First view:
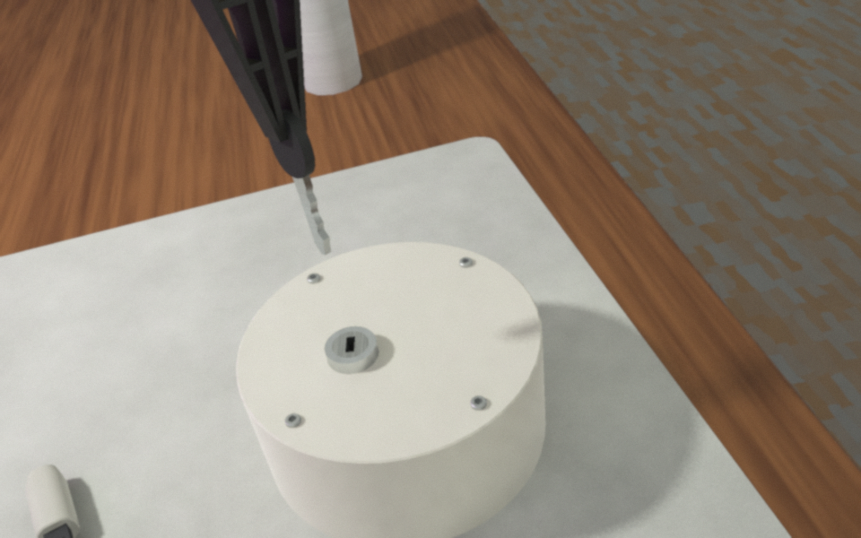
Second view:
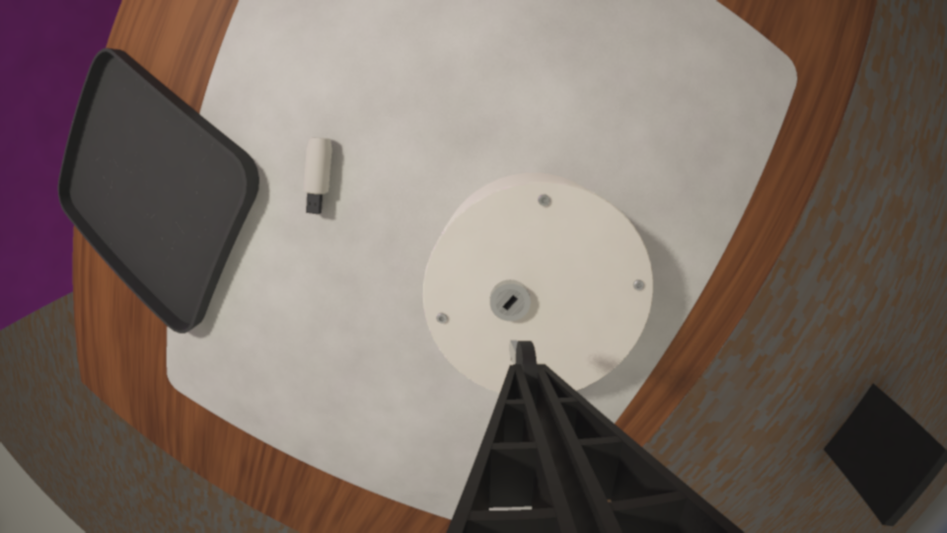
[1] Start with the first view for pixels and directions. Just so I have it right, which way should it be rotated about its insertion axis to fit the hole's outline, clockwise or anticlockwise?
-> Clockwise
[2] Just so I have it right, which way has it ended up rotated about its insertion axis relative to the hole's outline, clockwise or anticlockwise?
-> Anticlockwise
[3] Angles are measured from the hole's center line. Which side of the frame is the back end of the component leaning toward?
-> Left
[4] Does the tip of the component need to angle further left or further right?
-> Further left
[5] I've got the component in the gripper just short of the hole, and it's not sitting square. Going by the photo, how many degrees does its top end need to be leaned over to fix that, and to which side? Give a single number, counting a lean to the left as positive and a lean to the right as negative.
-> -3.8°
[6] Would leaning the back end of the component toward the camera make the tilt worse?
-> No
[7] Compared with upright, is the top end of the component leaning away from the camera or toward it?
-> away
